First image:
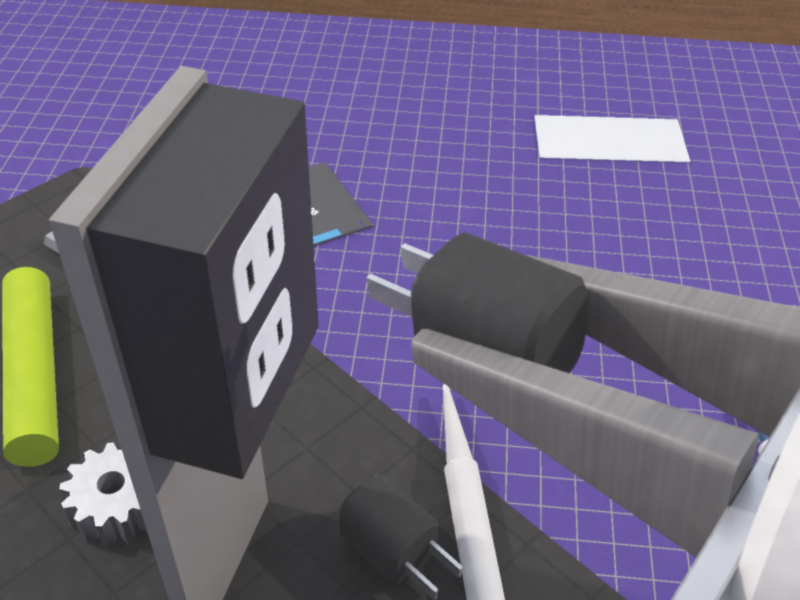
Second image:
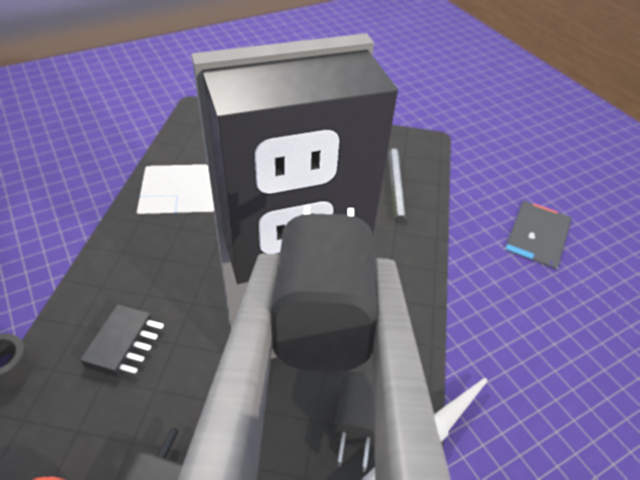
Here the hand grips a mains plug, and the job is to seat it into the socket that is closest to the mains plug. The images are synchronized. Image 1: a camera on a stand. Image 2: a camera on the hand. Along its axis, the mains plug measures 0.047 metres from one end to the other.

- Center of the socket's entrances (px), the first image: [260, 258]
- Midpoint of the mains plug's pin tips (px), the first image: [385, 270]
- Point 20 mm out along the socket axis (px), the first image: [338, 276]
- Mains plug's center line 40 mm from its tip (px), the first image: [533, 333]
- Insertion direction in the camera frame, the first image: [-0.96, -0.22, 0.19]
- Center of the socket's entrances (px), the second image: [297, 163]
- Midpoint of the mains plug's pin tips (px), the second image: [328, 215]
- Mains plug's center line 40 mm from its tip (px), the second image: [323, 317]
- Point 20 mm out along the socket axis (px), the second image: [315, 202]
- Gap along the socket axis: 32 mm
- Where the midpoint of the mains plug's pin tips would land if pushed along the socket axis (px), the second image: [298, 151]
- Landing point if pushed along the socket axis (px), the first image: [259, 242]

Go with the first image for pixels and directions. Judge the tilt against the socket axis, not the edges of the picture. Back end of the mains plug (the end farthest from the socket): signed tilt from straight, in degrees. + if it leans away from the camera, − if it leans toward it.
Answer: -20°

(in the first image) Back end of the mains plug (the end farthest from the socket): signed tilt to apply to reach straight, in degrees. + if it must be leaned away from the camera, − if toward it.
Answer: 20°

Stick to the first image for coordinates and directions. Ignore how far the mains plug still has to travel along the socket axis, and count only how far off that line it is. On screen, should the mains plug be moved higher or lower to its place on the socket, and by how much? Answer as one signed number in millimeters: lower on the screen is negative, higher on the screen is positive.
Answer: -4 mm

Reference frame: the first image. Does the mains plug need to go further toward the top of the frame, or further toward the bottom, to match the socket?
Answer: Further toward the bottom

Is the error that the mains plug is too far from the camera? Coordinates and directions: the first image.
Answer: No

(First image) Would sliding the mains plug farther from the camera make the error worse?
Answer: No

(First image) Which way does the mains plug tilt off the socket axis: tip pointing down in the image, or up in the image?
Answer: Up
